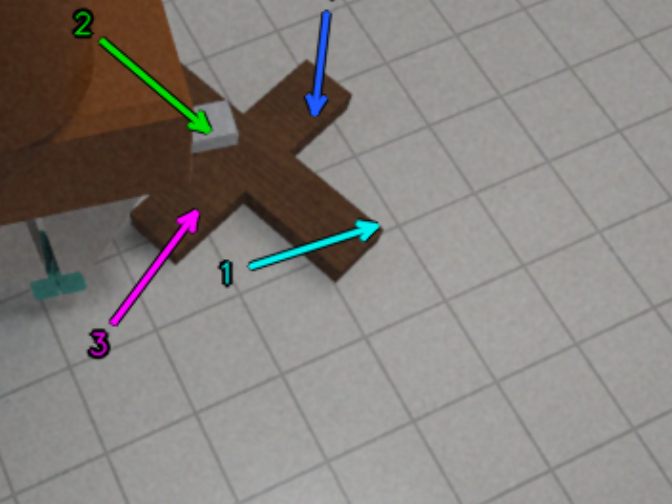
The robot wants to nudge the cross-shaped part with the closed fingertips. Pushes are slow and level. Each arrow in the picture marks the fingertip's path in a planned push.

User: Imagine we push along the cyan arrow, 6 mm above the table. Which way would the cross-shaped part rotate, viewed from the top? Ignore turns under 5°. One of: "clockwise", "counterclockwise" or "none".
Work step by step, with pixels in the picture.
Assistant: The push goes from (251, 266) to (375, 226).
In the picture, it goes mostly right.
The center of mass is at (243, 158).
The push's line passes below the center of mass.
Pushing right, below the center of mass, turns it counterclockwise.
Answer: counterclockwise
